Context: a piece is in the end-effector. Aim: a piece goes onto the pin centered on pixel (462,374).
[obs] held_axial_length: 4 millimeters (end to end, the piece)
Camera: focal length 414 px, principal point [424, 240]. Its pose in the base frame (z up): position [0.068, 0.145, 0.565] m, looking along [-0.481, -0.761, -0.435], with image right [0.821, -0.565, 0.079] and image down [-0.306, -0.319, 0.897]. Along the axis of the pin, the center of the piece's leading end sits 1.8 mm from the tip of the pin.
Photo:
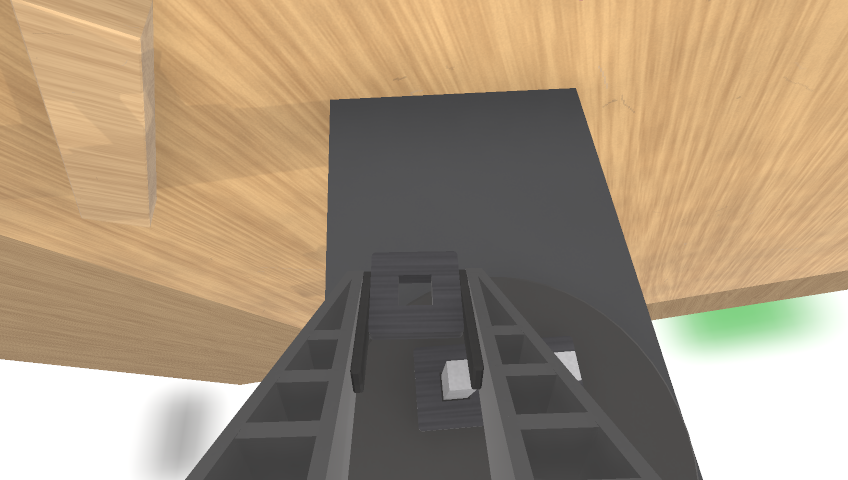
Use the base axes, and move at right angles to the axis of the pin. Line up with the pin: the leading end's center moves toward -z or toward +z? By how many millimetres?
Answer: +z, 19 mm
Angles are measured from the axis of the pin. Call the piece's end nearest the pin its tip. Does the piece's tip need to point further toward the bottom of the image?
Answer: No
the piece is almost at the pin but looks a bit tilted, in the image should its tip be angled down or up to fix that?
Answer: its tip should be angled up.
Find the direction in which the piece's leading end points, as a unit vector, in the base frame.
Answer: [-0.58, -0.80, 0.15]
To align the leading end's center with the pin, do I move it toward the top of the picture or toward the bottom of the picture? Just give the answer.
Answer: down
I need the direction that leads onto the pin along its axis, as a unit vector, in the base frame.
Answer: [-0.58, -0.82, 0.00]
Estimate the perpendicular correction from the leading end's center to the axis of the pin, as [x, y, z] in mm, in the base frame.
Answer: [7.7, -5.5, 18.7]
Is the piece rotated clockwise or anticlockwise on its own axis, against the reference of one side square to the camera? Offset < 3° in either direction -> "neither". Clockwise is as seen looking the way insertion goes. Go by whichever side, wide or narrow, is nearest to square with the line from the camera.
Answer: neither
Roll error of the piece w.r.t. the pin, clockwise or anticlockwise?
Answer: clockwise
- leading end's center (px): [415, 297]
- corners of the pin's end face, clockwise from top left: [446, 361], [474, 358], [478, 388], [449, 390]
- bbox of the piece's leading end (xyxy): [369, 259, 462, 340]
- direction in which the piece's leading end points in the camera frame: [-0.02, 0.57, 0.82]
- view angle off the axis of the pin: 10°
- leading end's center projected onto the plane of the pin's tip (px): [415, 299]
